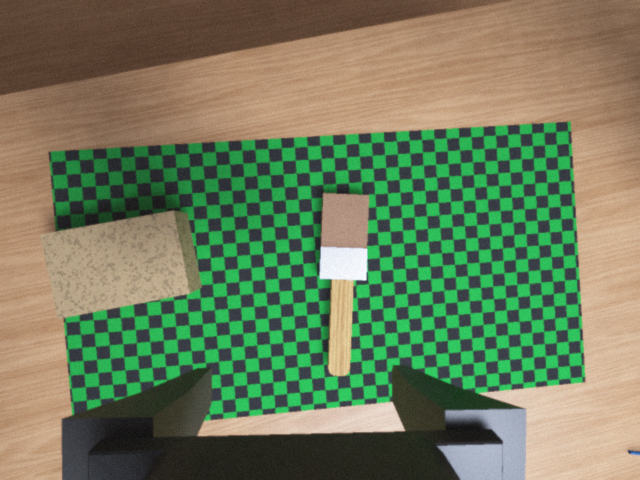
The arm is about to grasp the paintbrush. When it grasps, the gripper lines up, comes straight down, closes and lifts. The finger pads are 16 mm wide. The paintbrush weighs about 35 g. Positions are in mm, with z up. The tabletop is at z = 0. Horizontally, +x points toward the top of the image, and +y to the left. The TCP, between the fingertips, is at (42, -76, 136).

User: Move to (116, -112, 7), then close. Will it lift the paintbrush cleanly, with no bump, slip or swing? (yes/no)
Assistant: yes

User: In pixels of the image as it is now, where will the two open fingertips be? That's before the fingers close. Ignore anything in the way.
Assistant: (299, 223) and (390, 224)

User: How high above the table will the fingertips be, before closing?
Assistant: 7 mm

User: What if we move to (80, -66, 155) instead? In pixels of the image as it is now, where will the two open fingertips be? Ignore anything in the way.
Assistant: (167, 306) and (380, 306)

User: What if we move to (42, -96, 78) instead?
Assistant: (272, 339) and (397, 338)
